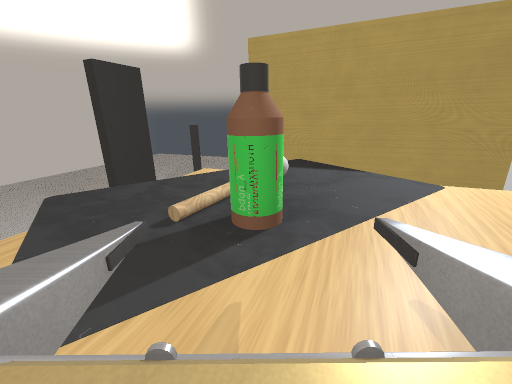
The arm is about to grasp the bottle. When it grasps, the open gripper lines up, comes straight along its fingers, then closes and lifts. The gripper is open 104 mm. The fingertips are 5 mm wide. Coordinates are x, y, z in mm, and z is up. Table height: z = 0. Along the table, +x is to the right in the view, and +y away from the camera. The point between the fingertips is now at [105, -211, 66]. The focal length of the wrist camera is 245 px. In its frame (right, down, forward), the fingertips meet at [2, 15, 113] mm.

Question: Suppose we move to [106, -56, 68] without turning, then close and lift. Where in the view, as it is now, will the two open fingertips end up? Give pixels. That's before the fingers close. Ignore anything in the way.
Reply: [209, 160] and [307, 158]

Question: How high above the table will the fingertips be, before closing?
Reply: 68 mm

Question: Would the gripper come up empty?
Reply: No.

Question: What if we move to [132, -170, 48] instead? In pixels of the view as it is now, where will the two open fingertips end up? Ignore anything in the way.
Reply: [220, 222] and [382, 220]

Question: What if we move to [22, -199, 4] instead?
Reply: [32, 315] and [208, 313]

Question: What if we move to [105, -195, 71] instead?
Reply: [159, 204] and [360, 200]

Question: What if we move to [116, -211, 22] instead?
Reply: [181, 303] and [384, 301]

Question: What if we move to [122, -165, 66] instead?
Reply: [204, 194] and [367, 191]

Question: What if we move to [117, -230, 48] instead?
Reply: [164, 285] and [418, 282]

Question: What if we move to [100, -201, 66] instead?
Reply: [146, 217] and [355, 214]

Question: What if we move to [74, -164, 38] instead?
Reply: [137, 234] and [290, 232]
